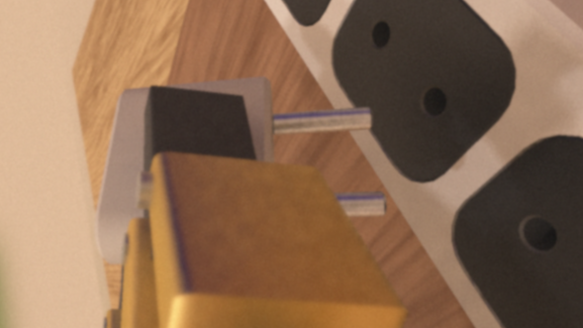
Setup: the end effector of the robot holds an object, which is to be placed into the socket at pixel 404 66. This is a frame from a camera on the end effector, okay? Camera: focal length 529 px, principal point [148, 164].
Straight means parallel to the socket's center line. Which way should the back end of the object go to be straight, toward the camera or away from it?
Toward the camera, by 33°.

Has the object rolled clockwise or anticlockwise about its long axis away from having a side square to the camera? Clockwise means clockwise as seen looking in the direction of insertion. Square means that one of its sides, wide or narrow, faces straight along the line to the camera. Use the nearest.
anticlockwise

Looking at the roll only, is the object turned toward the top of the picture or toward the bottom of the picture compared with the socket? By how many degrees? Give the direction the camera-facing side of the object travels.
0°

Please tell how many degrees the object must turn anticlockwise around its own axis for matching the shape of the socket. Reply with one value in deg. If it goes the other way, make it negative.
0

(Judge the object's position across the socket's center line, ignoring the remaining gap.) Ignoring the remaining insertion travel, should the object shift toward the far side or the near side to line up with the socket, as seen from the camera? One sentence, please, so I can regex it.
It should shift toward the far side.

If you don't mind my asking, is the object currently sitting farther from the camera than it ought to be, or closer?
closer

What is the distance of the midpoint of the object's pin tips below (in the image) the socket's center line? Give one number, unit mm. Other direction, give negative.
+16

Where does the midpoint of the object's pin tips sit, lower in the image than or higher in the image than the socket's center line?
lower
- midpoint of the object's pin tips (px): [378, 158]
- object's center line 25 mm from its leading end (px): [239, 165]
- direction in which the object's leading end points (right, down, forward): [0.96, -0.05, -0.27]
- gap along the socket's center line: 11 mm
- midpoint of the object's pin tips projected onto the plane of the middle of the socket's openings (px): [428, 150]
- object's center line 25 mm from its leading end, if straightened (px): [255, 177]
